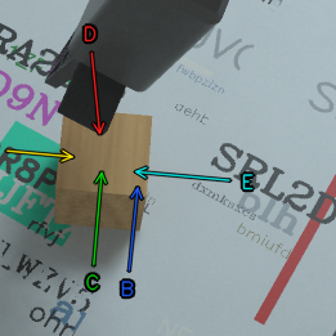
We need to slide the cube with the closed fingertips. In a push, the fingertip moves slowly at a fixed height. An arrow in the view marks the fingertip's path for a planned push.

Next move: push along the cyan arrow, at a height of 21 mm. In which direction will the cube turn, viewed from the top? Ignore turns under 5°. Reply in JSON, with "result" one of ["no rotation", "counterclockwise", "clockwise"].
{"result": "no rotation"}
